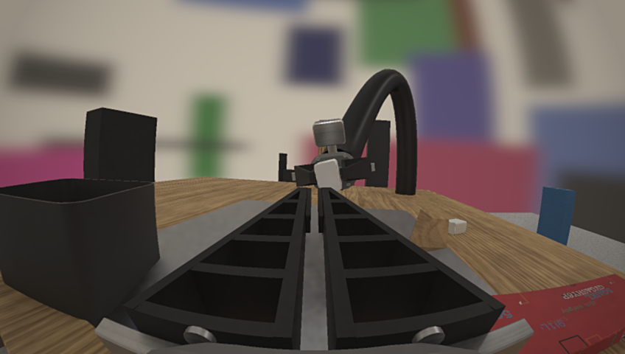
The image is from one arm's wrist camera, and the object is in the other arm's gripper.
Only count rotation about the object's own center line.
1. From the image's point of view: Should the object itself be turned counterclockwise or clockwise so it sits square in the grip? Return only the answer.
clockwise

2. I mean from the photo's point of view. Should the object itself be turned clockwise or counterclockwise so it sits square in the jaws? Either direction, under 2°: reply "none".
clockwise
